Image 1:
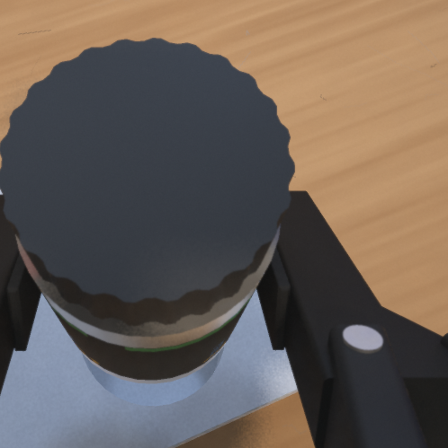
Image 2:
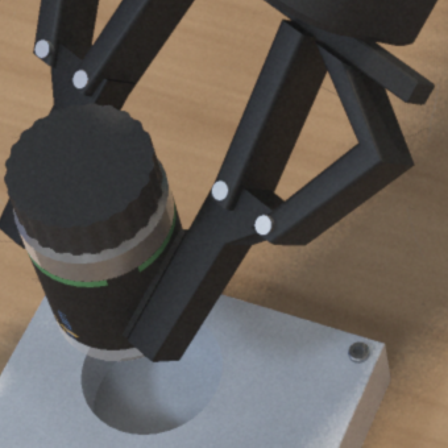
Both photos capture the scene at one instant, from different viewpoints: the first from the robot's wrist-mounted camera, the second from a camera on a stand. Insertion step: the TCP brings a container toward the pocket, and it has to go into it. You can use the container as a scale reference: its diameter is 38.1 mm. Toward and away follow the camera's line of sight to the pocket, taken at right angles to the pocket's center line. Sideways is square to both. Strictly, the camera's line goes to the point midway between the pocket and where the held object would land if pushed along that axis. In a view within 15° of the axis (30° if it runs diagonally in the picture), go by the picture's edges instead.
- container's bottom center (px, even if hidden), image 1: (149, 292)
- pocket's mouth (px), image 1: (151, 328)
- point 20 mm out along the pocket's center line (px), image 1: (151, 310)
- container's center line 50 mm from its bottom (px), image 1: (146, 199)
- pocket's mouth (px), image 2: (151, 370)
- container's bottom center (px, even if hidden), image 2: (128, 301)
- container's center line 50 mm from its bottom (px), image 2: (90, 195)
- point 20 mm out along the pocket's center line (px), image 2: (138, 334)
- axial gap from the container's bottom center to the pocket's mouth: 37.1 mm
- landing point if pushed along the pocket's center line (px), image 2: (152, 370)
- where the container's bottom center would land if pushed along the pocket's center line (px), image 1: (151, 328)
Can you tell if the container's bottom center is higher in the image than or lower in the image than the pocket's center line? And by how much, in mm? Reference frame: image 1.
lower, 0.2 mm
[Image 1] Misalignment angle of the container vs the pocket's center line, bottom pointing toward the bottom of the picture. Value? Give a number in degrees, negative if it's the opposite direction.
0
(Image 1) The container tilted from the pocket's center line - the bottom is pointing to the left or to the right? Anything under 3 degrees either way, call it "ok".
ok
